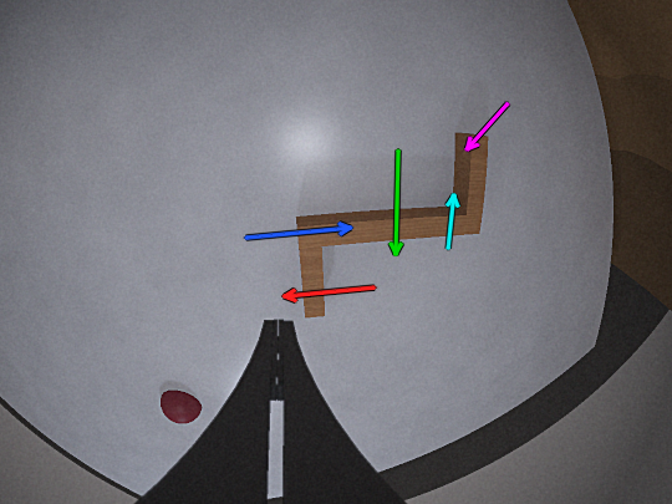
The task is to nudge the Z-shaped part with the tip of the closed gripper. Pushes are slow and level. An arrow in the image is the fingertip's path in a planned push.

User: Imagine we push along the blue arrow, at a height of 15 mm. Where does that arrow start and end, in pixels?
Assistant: From (246, 237) to (350, 227)

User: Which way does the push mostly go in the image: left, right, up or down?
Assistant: right

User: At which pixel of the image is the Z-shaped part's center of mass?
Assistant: (394, 224)

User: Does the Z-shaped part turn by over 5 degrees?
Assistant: No.
